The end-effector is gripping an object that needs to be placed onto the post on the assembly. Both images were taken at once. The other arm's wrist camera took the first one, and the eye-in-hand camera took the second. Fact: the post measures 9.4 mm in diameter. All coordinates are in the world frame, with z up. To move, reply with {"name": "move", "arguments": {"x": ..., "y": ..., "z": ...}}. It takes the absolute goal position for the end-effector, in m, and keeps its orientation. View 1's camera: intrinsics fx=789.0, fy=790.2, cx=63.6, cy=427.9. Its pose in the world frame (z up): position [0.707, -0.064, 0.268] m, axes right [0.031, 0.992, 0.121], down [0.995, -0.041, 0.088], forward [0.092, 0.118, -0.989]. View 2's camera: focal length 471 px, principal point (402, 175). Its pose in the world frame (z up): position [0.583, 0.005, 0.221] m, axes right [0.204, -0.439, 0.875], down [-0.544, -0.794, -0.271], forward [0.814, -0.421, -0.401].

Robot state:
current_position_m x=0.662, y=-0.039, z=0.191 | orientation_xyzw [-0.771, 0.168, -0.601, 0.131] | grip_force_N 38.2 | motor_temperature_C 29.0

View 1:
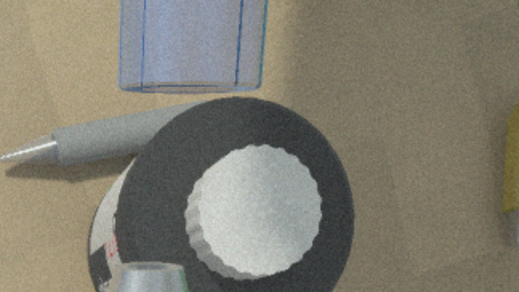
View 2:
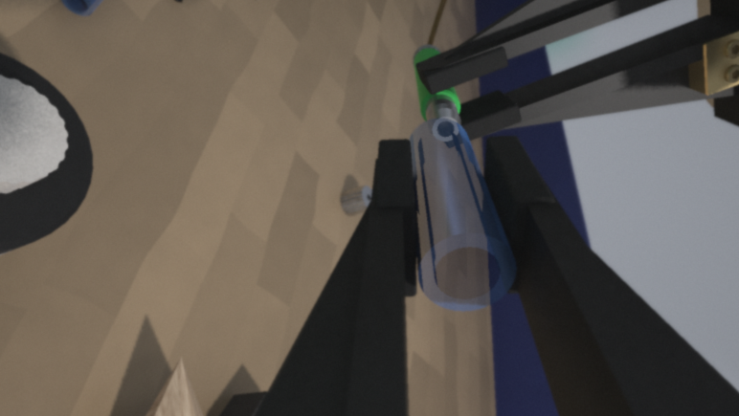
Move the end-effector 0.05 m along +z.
{"name": "move", "arguments": {"x": 0.662, "y": -0.039, "z": 0.241}}
